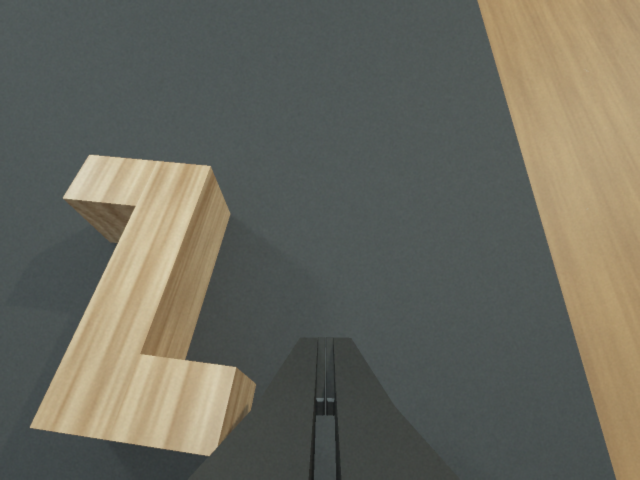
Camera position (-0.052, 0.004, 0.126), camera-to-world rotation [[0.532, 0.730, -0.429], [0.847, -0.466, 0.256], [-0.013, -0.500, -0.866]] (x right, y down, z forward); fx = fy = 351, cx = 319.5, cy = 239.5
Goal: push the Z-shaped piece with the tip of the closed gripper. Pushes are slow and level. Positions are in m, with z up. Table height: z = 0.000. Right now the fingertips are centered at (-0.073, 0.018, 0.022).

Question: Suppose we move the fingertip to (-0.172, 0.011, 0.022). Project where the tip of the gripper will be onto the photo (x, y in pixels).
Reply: (182, 146)

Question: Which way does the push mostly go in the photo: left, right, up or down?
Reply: up

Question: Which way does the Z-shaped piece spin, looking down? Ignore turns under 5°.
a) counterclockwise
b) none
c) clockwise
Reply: a
